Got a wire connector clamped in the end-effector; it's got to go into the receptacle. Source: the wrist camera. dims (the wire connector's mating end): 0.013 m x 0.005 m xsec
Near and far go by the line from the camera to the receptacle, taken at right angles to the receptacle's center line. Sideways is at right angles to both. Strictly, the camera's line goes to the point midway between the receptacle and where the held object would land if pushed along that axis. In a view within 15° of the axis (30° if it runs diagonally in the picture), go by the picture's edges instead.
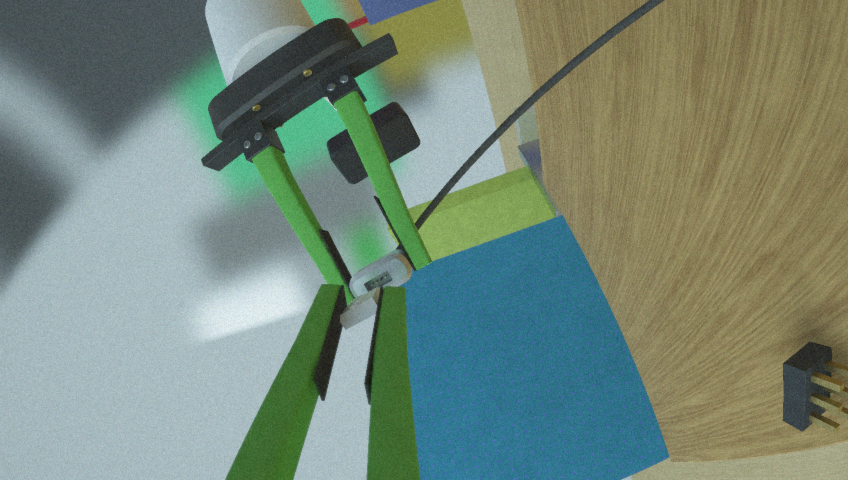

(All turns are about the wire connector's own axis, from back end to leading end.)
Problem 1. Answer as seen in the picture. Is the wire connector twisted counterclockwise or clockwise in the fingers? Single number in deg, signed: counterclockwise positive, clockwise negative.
31
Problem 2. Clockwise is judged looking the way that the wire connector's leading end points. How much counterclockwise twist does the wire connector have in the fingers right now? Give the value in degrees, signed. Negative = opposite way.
31
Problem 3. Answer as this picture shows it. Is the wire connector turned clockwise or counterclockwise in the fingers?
Counterclockwise
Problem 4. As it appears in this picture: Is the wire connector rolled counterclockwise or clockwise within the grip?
Counterclockwise
